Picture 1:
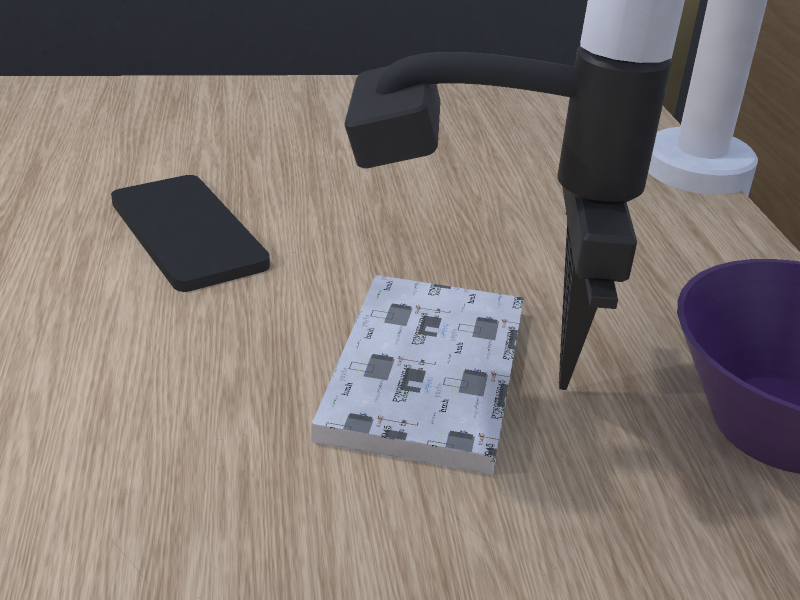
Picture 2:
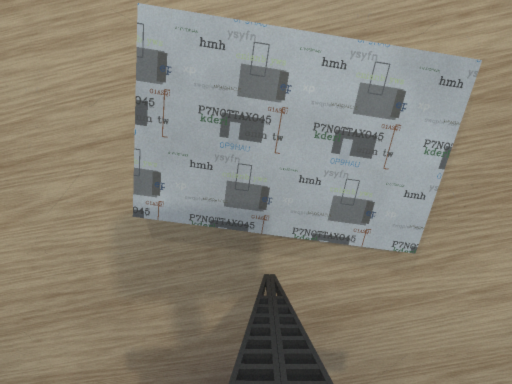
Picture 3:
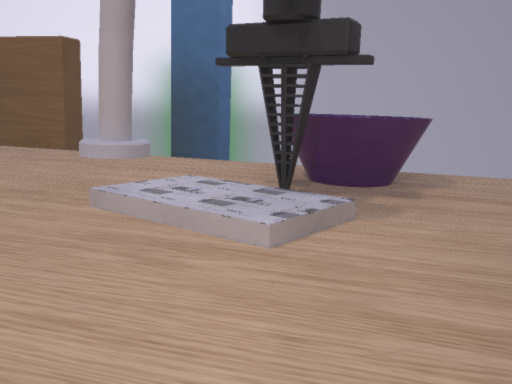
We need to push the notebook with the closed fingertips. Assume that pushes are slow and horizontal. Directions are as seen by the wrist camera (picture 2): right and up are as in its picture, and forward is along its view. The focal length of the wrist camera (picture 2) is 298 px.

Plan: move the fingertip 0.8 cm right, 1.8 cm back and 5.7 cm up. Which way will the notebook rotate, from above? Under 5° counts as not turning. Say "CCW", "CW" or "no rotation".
no rotation

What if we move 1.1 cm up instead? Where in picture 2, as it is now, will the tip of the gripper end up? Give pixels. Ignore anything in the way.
(269, 257)

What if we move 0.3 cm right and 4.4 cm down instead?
(274, 353)
